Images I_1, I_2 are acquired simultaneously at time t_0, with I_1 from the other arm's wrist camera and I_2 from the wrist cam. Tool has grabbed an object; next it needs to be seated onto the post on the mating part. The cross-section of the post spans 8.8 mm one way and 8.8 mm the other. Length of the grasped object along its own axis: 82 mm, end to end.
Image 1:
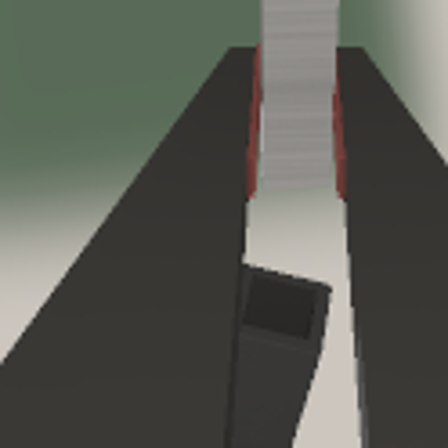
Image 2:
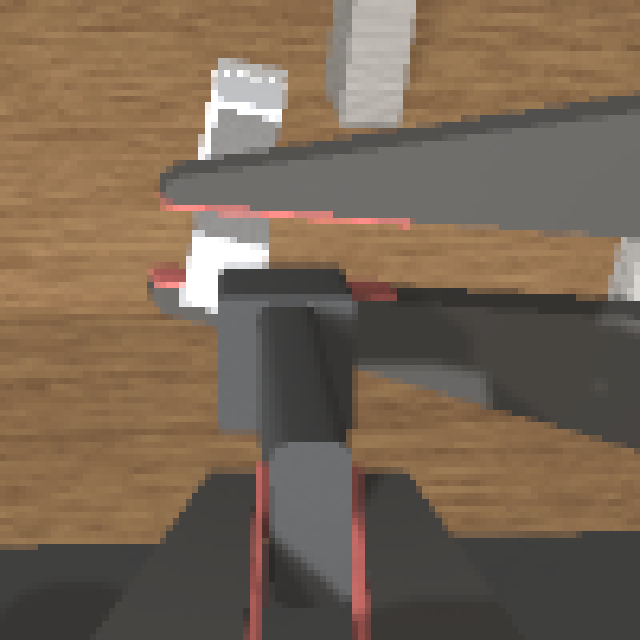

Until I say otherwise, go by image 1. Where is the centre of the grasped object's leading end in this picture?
(280, 306)
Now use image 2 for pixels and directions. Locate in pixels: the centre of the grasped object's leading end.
(281, 327)
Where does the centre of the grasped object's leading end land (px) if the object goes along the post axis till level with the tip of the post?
(283, 270)
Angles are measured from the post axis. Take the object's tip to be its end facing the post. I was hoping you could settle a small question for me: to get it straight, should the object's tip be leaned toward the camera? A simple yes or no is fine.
Yes
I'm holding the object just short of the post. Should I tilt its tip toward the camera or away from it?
Toward the camera.
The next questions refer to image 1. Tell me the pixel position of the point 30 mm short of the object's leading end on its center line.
(245, 436)
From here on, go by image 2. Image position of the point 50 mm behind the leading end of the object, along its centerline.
(296, 427)
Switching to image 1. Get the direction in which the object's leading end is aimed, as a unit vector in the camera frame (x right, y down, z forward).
[0.19, -0.79, -0.58]
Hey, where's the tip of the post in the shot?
(294, 167)
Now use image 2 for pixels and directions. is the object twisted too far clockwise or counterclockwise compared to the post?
counterclockwise
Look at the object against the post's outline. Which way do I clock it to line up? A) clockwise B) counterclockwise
A
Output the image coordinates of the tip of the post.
(224, 276)
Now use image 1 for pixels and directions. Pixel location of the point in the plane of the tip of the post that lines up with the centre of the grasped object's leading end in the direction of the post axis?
(281, 202)
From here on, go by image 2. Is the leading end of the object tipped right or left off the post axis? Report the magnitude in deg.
left, 1°
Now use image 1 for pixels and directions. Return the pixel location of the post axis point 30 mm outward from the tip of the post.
(291, 315)
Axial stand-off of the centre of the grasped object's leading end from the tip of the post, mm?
20.2 mm
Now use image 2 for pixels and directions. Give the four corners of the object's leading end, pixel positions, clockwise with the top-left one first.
(218, 266), (344, 264), (343, 388), (219, 389)
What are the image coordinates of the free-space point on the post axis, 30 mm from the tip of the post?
(213, 366)
